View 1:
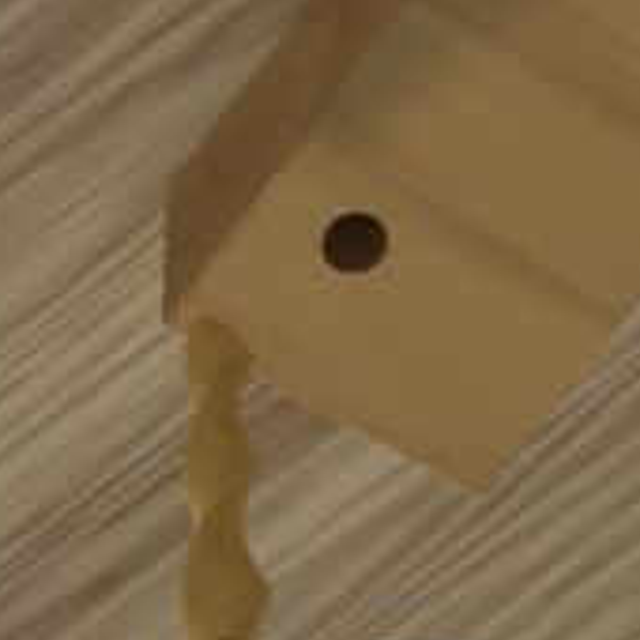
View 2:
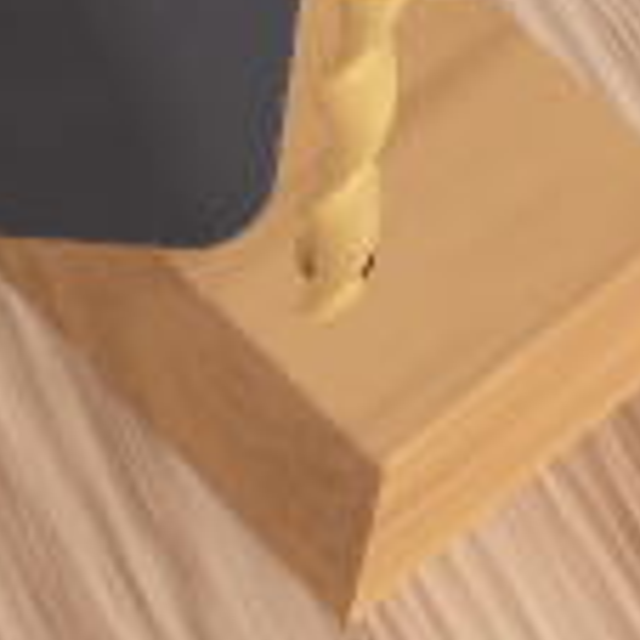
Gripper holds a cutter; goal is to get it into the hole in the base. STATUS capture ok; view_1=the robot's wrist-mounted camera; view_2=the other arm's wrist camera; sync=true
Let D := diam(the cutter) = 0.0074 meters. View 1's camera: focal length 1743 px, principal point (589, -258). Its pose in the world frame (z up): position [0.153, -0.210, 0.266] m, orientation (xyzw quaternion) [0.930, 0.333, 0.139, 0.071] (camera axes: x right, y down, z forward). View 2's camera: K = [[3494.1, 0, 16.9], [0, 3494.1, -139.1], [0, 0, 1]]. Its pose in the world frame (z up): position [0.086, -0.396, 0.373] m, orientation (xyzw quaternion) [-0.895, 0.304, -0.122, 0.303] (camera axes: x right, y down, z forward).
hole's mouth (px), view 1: (355, 243)
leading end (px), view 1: (219, 338)
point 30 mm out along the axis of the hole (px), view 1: (380, 394)
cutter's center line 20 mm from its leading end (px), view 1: (222, 447)
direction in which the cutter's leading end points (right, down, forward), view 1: [-0.22, -0.18, 0.96]
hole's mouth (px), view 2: (333, 254)
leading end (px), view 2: (328, 298)
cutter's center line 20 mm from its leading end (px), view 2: (343, 176)
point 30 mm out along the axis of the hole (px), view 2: (368, 80)
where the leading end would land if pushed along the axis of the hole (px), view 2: (310, 390)
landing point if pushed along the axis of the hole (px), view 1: (218, 256)
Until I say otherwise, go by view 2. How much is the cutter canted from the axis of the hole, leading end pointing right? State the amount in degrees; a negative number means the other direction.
2.6
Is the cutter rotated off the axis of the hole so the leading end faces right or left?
right
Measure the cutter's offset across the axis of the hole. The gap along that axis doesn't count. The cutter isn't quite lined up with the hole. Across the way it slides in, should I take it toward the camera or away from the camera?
away
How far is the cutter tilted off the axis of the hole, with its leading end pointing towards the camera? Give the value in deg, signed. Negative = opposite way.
0.4
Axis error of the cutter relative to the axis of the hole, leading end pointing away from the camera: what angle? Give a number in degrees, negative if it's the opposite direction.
-0.4
